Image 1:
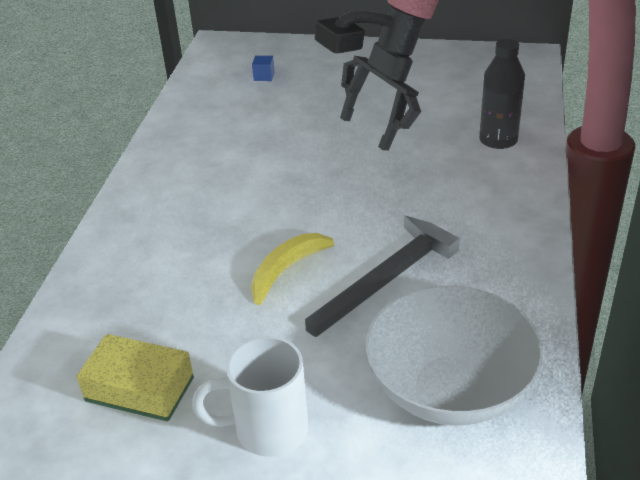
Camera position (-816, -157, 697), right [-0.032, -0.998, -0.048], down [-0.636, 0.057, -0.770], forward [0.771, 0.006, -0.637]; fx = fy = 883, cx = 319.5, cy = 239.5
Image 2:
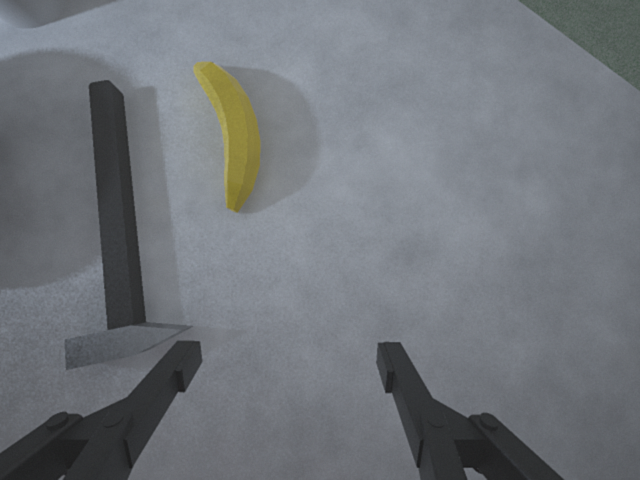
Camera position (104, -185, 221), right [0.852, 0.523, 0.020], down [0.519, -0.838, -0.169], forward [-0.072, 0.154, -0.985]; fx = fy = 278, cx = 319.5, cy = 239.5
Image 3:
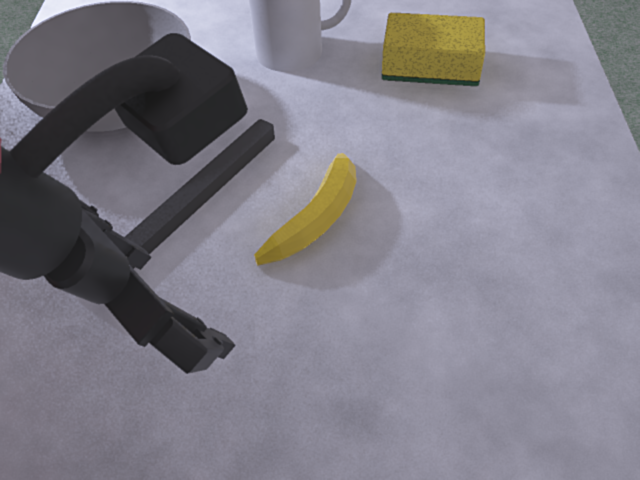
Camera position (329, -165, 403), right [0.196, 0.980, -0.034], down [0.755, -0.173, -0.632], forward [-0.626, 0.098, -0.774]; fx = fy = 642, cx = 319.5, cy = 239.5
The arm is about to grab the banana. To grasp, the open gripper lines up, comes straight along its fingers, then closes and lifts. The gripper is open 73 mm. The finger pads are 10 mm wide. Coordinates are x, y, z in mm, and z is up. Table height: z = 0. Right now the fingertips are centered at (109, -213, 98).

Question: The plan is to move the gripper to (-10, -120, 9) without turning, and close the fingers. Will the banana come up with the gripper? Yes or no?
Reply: Yes

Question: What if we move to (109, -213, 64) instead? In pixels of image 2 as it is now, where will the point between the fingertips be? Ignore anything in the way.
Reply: (295, 337)

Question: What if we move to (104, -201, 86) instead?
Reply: (296, 317)
